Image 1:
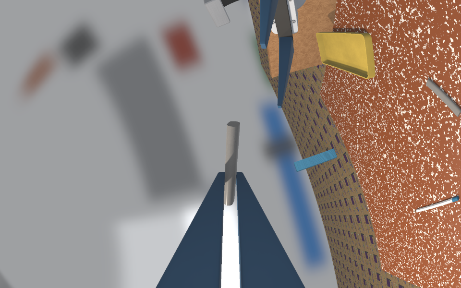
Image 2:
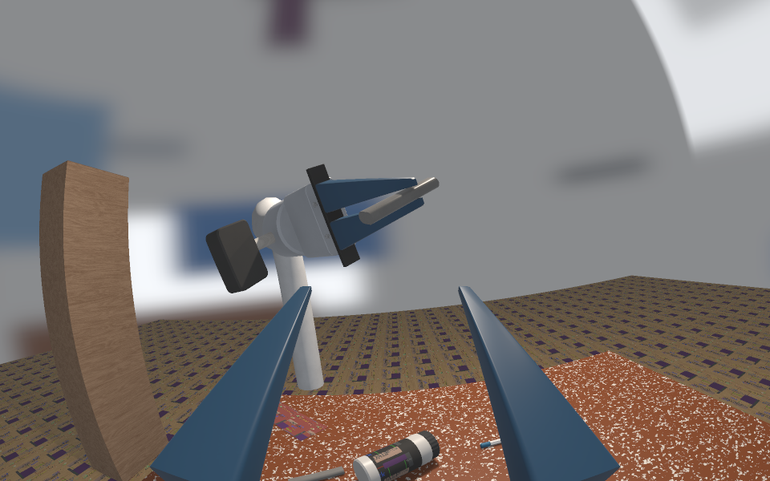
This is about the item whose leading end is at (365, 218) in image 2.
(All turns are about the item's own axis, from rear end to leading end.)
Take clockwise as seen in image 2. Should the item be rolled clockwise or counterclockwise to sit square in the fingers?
counterclockwise

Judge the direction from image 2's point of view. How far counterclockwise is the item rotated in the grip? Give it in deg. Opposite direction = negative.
-16
